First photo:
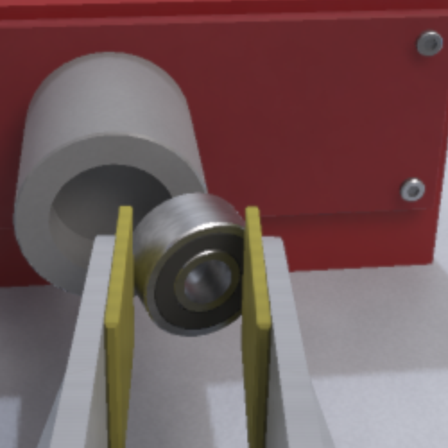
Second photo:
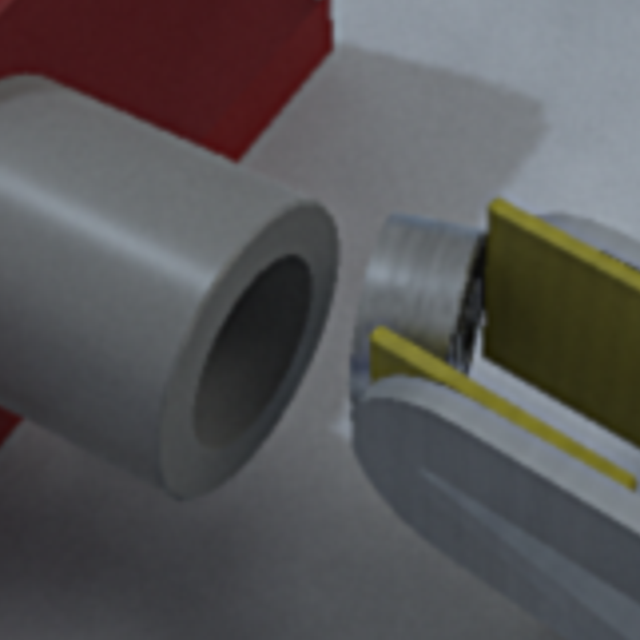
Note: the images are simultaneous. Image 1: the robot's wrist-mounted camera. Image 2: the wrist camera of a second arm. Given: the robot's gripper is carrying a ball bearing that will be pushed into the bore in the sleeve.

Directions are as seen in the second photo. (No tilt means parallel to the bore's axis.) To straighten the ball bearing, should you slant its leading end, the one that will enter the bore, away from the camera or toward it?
away
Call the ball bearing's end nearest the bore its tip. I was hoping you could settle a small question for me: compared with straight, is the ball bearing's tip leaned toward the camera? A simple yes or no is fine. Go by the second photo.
Yes
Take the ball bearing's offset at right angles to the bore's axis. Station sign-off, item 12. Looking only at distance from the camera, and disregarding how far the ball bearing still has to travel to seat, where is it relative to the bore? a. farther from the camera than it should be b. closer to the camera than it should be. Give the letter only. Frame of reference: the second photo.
a
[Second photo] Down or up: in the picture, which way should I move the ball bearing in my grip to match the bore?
down
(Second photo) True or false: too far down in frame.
False
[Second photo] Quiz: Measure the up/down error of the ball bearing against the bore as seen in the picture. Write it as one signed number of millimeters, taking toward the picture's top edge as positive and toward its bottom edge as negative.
+8.6 mm
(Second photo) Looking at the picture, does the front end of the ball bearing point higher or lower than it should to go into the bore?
lower
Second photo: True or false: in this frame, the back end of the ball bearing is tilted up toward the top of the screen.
True
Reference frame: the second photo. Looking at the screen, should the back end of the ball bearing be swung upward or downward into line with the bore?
downward
